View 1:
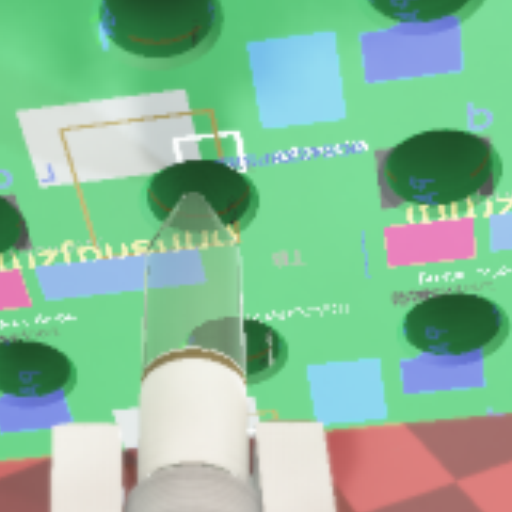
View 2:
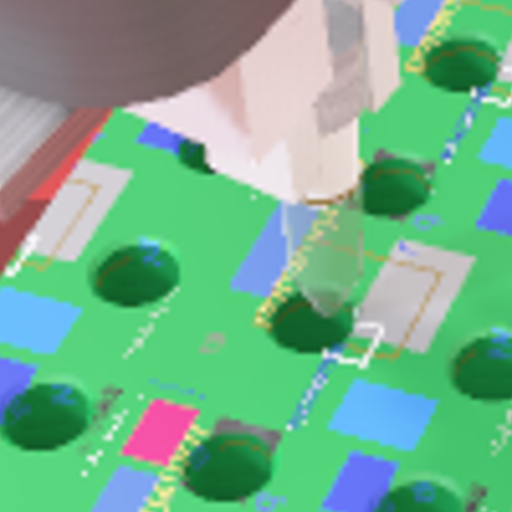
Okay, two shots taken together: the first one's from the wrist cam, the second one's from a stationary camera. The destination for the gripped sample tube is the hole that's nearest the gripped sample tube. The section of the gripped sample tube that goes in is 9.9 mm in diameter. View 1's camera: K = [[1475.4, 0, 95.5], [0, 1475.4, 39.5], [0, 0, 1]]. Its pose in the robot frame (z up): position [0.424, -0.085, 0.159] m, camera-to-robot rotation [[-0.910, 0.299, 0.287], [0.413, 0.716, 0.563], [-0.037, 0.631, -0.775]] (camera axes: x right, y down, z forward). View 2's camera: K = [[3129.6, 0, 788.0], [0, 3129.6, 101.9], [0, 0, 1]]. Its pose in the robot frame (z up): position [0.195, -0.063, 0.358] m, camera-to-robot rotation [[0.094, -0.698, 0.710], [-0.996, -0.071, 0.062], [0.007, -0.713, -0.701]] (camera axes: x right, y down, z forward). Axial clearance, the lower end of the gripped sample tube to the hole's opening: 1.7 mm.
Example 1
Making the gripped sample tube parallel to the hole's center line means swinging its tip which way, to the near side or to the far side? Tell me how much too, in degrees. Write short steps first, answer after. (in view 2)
Tip at x=328, y=310
30 mm back along its center line: x=319, y=155
If it were straight, that would be at x=305, y=152
The difference has a component of 5.1 px to the near side
At about 5.59 px/mm, that's 5.1 / 5.59 = 0.9 mm
Its back end leans asin(0.9 / 30) = 2° that way, so its tip points to the far side
Answer: near side, 2 degrees
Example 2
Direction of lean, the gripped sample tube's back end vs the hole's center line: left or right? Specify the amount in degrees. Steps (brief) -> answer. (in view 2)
Tip at x=328, y=310
30 mm back along its center line: x=319, y=155
If it were straight, that would be at x=305, y=152
The difference has a component of 13.4 px right
At about 8.01 px/mm, that's 13.4 / 8.01 = 1.7 mm
Its back end leans asin(1.7 / 30) = 3° that way, so its tip points left
Answer: right, 3 degrees
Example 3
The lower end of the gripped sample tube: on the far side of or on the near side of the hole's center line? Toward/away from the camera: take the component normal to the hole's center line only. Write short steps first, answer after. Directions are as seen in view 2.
View 2: tip at x=328, y=310, hole at x=313, y=316
View 1: tip at x=192, y=199, hole at x=198, y=202
Let g be the gap along the axis, d the offset away from view 2's camera, and s the offset to the right in view 2
s ≈ 2.1 mm
In view 2 it looks 0.5 mm out along the axis: 0.67 g + 0.74 d = 0.5
In view 1 it looks -0.6 mm across the axis (right is positive): -0.78 d - 0.62 s = -0.6
Solving: g = 1.7 mm, d = -0.9 mm
Answer: near side
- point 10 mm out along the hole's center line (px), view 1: x=200, y=271
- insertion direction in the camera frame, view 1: [0.04, -0.63, 0.78]
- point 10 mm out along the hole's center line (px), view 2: x=305, y=265
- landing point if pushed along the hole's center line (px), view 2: x=329, y=318
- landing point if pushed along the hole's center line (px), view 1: x=192, y=188
